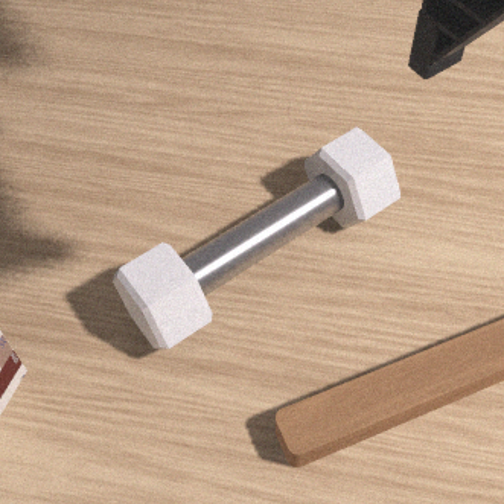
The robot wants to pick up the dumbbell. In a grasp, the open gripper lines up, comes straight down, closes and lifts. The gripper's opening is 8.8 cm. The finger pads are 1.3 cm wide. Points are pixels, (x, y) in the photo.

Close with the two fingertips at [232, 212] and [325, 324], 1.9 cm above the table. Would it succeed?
Yes
